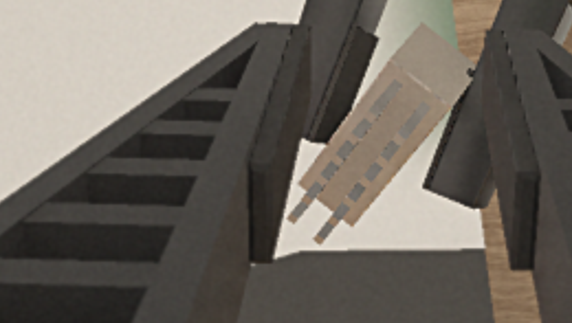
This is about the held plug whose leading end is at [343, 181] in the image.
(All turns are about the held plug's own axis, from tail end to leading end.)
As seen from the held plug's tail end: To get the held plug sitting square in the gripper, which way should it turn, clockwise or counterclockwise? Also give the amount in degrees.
clockwise, 21°

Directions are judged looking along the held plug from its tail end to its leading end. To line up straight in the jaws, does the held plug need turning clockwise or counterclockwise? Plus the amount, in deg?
clockwise, 21°

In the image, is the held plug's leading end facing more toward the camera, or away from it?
toward
